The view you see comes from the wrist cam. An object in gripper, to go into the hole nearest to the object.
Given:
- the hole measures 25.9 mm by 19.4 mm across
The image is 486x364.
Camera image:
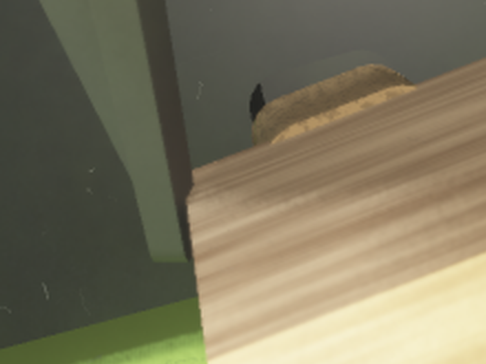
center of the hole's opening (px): (329, 116)
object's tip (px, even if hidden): (337, 139)
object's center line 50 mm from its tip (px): (400, 215)
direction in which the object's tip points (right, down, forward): [-0.15, -0.29, 0.94]
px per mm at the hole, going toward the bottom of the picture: 5.8
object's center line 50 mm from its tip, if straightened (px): (323, 235)
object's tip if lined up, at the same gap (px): (324, 142)
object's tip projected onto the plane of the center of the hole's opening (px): (341, 113)

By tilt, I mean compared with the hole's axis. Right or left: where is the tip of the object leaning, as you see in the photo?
left

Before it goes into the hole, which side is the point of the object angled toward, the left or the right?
It's angled toward the left.

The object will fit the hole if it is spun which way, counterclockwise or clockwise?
clockwise

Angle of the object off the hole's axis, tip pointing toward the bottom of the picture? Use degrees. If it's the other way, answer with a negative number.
3

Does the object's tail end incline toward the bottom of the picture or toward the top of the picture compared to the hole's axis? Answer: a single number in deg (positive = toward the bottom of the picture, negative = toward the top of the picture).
-3

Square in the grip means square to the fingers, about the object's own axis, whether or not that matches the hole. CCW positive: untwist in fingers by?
-19°

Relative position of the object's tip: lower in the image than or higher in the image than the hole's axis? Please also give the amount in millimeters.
higher, 1 mm
